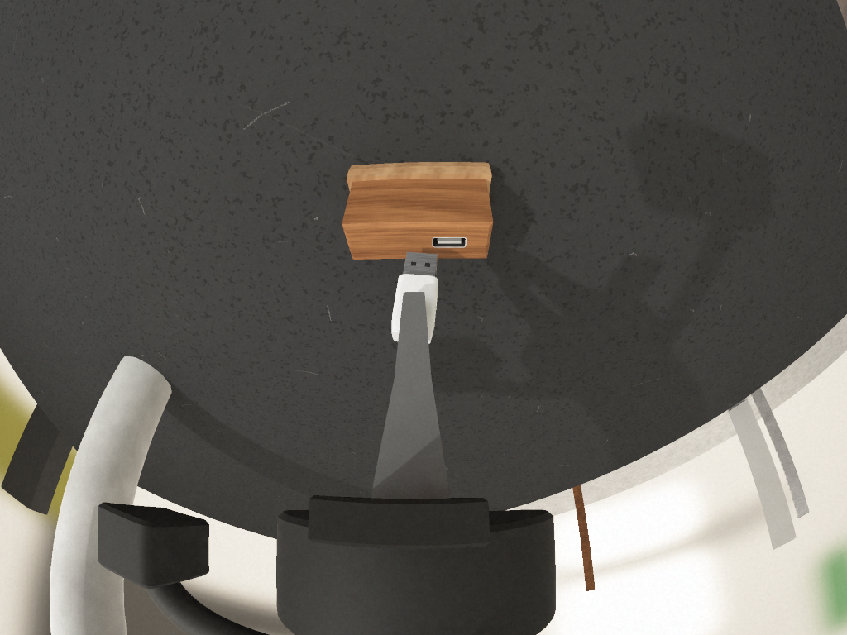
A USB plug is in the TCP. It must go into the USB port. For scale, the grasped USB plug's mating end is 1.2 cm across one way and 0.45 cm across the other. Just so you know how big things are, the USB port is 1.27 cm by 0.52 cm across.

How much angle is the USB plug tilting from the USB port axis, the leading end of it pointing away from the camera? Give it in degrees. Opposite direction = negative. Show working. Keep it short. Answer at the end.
If it were straight, the USB plug would be seen about 50° from end-on
It's seen about 53° from end-on
Its rear end leans 53 - 50 = 3° away from the camera, so its leading end points toward the camera
=> -3
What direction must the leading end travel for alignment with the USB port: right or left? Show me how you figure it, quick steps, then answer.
Leading end at (422,256), USB port at (449,242)
Gap along the axis ≈ 6.8 mm
Pushed straight in, it lands at (422,243)
Its miss has a component of 26.8 px left
Scale that way ≈ 2.5 px/mm
Offset = 26.8 / 2.5 = 10.7 mm
=> right
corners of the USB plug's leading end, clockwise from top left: (406,251), (437,253), (437,260), (407,258)
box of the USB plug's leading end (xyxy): [406, 251, 437, 260]
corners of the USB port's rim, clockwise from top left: (433,238), (465,238), (464,246), (433,246)
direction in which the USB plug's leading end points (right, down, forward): [0.10, -0.88, 0.45]
